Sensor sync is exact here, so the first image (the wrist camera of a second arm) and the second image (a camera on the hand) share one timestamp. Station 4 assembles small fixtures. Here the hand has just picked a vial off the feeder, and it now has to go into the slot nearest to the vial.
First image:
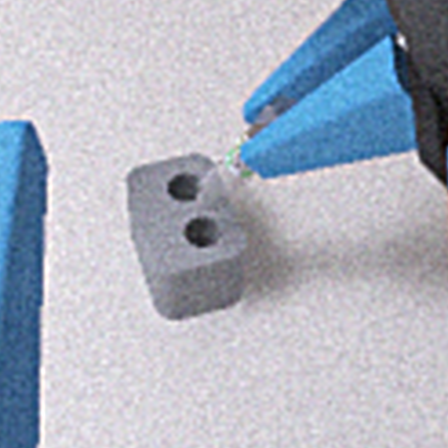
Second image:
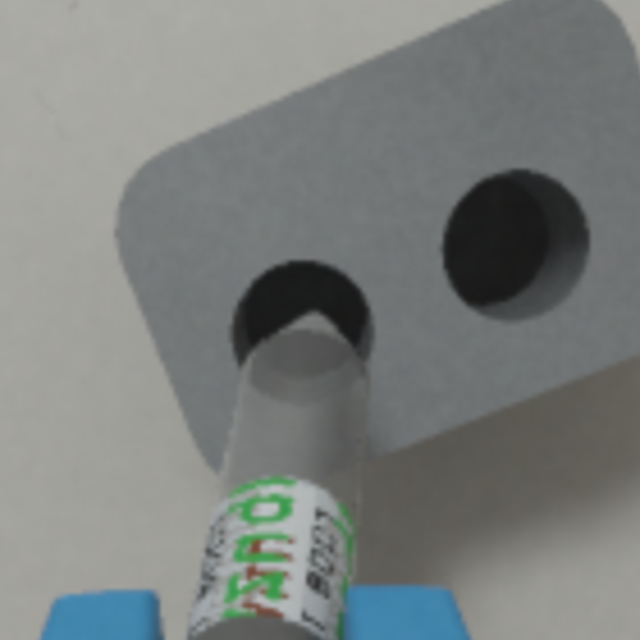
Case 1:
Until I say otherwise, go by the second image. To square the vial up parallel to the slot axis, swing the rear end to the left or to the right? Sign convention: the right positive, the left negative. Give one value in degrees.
4
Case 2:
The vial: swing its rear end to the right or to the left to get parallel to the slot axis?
Right
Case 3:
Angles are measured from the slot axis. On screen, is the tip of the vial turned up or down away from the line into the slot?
up
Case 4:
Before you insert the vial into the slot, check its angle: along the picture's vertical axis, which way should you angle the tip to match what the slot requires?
Down
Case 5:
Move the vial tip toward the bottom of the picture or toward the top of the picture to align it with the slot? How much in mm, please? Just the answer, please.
Down, 1.3 mm
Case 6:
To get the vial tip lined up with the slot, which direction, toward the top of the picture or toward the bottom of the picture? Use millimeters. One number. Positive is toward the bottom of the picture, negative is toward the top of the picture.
1.3
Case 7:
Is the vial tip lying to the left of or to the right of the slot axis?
Right
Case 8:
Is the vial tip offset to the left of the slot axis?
No
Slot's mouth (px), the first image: [203, 231]
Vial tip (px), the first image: [199, 209]
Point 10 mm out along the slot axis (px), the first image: [203, 212]
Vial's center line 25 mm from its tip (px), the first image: [235, 168]
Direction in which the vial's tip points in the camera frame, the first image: [-0.45, 0.48, 0.75]
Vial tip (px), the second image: [314, 326]
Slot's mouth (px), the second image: [302, 334]
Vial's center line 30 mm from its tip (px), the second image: [279, 556]
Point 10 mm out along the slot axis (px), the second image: [301, 343]
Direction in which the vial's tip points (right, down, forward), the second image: [0.12, -0.69, 0.71]
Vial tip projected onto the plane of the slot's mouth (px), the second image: [314, 318]
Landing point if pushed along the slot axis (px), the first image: [199, 229]
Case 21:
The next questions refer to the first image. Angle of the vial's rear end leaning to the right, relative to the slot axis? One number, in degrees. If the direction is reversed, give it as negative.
26
